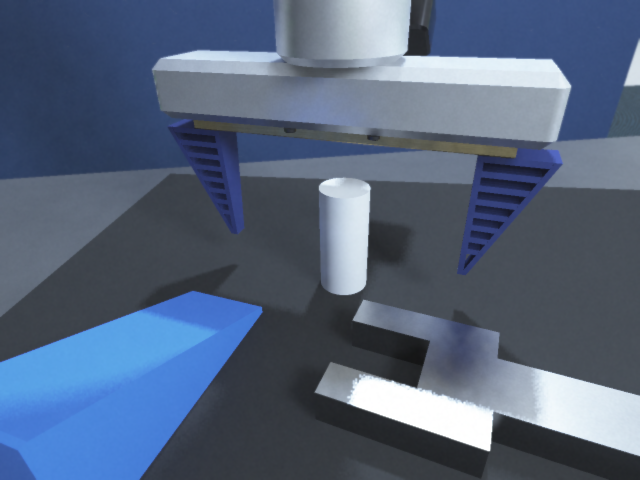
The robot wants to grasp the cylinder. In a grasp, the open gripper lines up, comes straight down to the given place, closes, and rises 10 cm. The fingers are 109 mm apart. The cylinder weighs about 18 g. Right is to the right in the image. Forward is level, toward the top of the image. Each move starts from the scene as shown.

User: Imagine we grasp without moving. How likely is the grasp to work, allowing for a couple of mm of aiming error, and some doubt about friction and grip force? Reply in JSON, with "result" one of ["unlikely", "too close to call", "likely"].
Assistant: {"result": "likely"}

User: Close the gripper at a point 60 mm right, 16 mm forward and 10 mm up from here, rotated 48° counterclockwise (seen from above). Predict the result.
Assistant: A finger hits the cylinder on the way in.

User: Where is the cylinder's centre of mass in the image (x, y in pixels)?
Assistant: (343, 237)

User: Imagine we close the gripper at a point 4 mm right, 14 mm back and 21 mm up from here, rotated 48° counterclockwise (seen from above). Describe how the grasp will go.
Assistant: It slips out as the fingers close.

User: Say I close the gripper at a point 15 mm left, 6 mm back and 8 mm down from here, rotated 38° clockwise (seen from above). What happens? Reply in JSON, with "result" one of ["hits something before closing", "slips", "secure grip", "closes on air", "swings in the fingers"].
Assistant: {"result": "hits something before closing"}

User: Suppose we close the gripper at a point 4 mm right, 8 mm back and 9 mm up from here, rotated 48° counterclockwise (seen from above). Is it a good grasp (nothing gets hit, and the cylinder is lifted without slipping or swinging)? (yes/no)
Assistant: yes

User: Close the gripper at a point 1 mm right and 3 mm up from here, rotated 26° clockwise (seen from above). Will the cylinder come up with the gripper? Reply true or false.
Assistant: true

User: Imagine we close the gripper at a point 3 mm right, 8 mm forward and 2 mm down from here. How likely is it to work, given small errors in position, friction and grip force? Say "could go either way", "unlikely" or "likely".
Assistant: could go either way

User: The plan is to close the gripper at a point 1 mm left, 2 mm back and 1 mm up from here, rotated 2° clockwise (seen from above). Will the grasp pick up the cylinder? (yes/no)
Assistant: yes

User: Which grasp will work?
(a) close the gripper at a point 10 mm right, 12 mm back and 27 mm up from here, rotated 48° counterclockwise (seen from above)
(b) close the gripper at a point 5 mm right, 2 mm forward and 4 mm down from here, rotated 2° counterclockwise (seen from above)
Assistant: (b)

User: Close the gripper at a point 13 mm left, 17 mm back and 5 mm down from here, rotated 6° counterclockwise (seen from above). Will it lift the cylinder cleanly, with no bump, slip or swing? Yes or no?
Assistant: No
